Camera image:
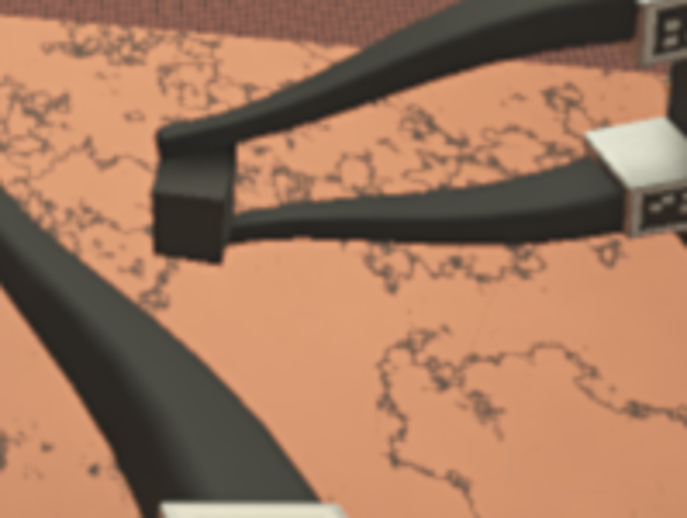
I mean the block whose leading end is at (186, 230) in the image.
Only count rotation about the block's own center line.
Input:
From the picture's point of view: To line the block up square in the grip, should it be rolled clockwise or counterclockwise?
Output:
counterclockwise
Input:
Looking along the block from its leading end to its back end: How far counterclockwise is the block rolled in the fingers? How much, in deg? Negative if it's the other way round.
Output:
-10
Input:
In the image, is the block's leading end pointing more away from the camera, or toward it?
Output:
toward
